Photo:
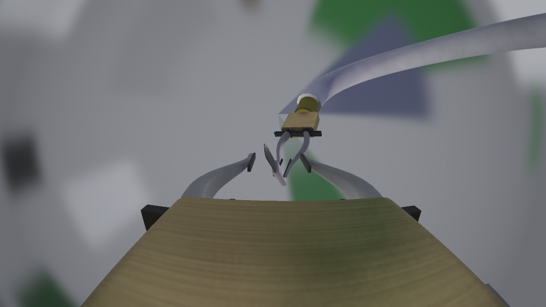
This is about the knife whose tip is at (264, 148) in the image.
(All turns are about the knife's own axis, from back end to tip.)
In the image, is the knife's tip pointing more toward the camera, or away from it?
toward
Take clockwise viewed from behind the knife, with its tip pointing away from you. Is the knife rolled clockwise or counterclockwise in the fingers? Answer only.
clockwise
